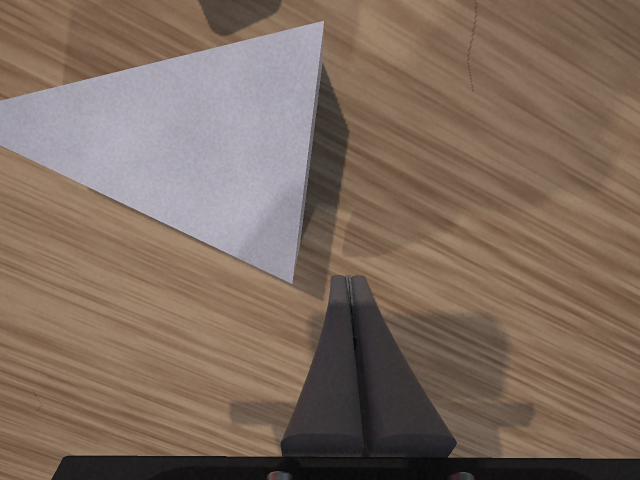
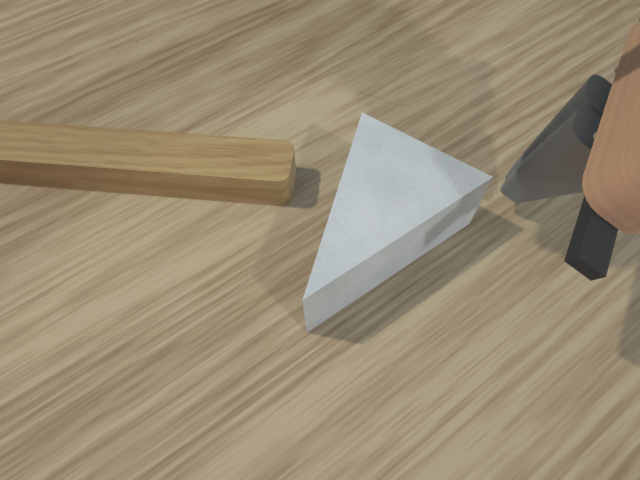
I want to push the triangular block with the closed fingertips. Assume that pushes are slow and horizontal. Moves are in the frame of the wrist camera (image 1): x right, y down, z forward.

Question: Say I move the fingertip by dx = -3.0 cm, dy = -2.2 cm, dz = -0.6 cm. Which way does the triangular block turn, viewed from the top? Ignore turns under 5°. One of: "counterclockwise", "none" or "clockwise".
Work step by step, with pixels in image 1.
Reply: The push goes from (347, 284) to (258, 221).
In image 1, it goes mostly left.
The center of mass is at (211, 149). Projected to the push's height, it's at (216, 149).
The push's line passes below the center of mass.
Pushing left, below the center of mass, turns it clockwise.
Answer: clockwise
